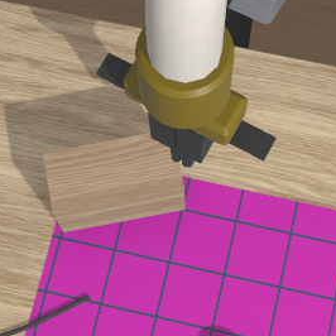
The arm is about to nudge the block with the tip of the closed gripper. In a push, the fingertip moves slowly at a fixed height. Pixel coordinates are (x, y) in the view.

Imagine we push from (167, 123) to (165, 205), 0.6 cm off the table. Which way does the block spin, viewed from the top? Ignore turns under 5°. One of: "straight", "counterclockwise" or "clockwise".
clockwise
